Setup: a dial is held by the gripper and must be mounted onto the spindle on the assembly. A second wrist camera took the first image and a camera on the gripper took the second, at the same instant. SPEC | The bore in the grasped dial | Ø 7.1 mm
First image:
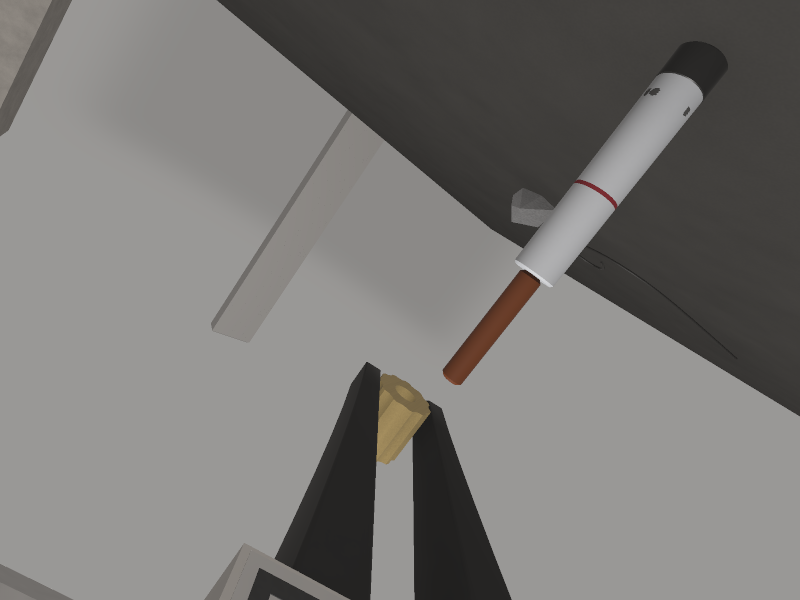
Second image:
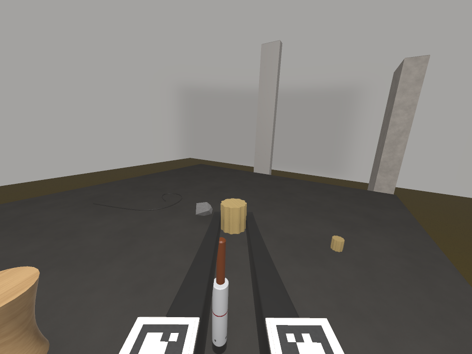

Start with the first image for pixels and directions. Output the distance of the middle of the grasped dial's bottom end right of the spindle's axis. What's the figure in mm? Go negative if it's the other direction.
-7
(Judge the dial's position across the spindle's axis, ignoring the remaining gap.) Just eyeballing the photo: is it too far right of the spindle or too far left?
It's too far left.
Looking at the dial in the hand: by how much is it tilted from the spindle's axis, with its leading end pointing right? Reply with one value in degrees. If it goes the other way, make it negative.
-1.1
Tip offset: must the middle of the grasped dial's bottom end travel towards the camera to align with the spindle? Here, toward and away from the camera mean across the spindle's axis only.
no
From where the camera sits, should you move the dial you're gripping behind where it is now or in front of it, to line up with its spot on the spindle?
Behind
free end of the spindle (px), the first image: [450, 379]
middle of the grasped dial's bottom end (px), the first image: [405, 393]
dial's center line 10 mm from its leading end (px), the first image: [386, 419]
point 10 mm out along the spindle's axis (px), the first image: [429, 405]
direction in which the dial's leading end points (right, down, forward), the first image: [0.56, -0.81, -0.19]
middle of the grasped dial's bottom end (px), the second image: [233, 227]
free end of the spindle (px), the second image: [221, 239]
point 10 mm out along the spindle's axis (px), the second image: [221, 226]
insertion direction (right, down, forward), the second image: [-0.03, 0.97, 0.24]
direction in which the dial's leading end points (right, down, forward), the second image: [-0.01, 0.97, 0.23]
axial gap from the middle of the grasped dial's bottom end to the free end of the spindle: 11 mm
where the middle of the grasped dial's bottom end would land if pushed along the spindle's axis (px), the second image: [232, 240]
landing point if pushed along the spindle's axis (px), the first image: [427, 365]
